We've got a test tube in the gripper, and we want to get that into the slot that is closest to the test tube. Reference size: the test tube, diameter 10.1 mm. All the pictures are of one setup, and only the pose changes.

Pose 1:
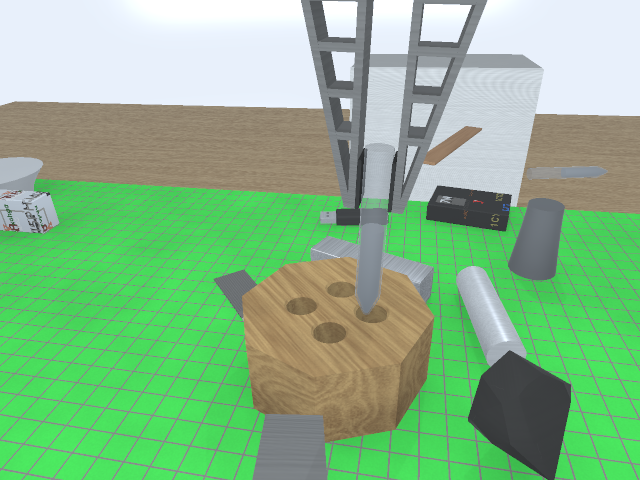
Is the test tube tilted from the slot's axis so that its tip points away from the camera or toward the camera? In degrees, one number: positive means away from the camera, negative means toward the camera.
0
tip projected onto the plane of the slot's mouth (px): [365, 315]
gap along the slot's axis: 1.2 mm

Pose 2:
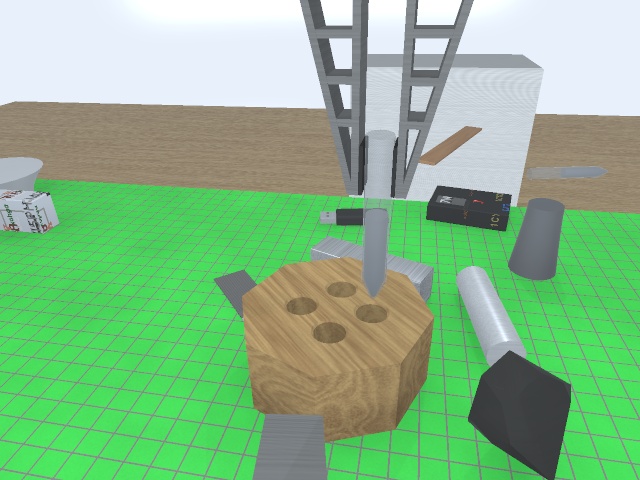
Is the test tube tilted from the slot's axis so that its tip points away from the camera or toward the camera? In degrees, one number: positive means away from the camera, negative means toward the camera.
4
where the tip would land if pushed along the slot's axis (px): [372, 306]
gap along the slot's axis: 5.0 mm
